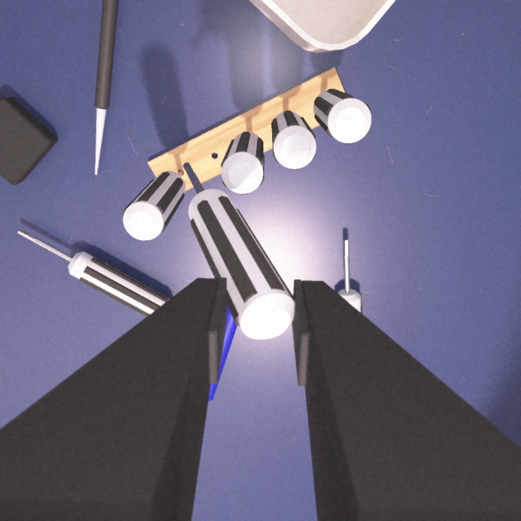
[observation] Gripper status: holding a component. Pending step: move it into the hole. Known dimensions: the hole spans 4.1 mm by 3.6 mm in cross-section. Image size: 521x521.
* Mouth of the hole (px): (214, 155)
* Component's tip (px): (186, 165)
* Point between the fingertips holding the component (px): (259, 300)
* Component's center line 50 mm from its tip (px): (218, 223)
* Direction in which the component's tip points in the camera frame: [-0.34, -0.56, 0.76]
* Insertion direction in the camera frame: [0.01, -0.37, 0.93]
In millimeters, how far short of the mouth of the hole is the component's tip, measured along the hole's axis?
Hard to tell when looking along the axis: about 53 to 84 mm. A look from the side would settle it.
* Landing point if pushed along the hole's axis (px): (206, 139)
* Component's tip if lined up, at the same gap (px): (197, 186)
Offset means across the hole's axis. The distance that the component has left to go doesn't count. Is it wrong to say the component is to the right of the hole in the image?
Yes
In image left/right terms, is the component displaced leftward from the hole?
Yes
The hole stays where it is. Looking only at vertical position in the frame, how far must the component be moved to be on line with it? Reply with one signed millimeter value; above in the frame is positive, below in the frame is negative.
-9.4 mm
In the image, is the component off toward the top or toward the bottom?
Top
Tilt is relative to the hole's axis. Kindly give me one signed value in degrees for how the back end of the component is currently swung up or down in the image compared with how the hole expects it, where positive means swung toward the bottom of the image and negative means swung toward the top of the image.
+14°
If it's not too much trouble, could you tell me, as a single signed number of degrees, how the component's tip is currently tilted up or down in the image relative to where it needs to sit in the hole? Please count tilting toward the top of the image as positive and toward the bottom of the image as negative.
+14°
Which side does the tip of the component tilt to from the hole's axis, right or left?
Left
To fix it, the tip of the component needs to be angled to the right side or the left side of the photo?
It needs to be angled to the right side.
